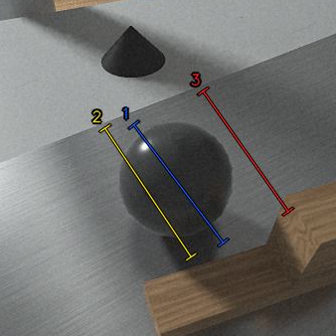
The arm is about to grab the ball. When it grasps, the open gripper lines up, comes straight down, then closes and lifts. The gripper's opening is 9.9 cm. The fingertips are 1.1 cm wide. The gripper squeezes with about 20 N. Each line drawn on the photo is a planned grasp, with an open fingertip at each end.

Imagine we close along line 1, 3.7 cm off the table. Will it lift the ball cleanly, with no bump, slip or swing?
Yes
